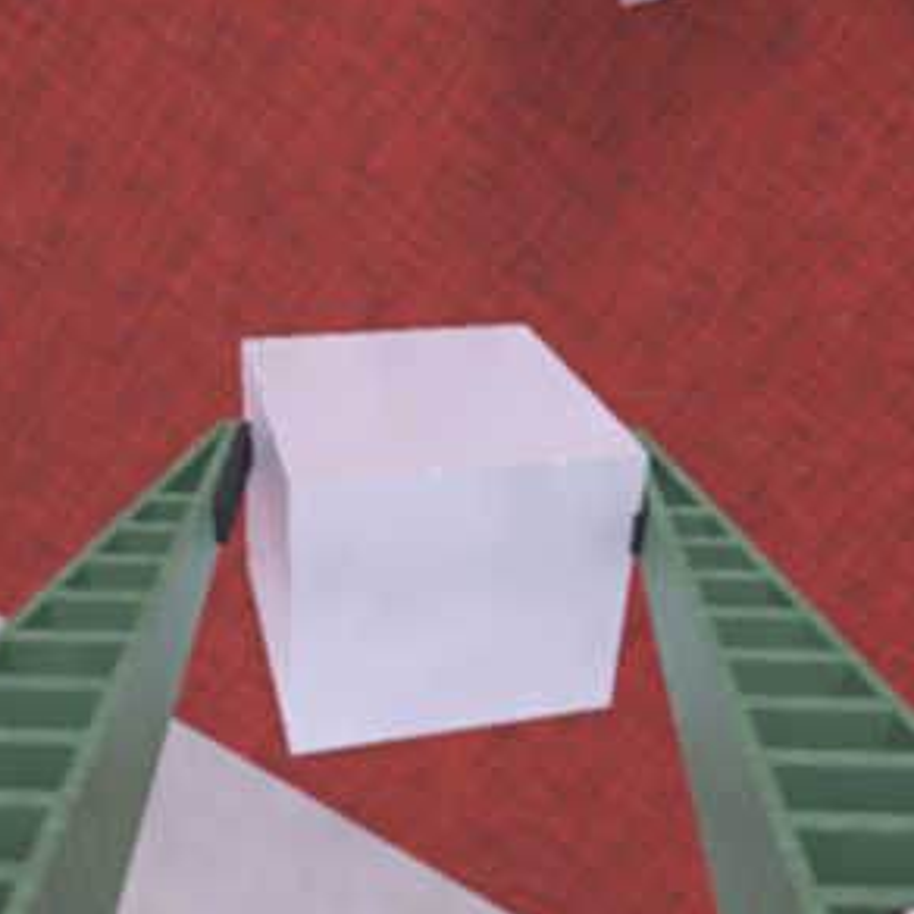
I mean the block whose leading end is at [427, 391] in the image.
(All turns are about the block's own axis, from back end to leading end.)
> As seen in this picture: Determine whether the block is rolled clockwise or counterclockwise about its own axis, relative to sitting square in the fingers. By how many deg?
16 degrees counterclockwise
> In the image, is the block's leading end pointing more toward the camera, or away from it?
Toward
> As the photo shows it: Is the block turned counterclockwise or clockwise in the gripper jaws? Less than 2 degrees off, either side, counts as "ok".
Counterclockwise
